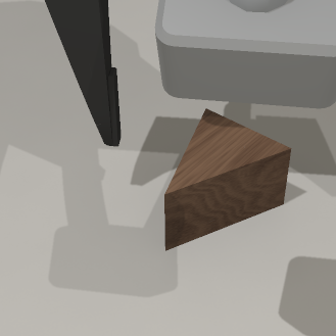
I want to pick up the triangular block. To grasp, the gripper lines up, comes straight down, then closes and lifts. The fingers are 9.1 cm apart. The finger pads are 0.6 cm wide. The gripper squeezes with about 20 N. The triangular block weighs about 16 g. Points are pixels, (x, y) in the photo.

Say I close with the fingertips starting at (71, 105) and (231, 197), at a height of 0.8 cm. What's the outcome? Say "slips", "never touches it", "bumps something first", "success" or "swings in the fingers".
bumps something first
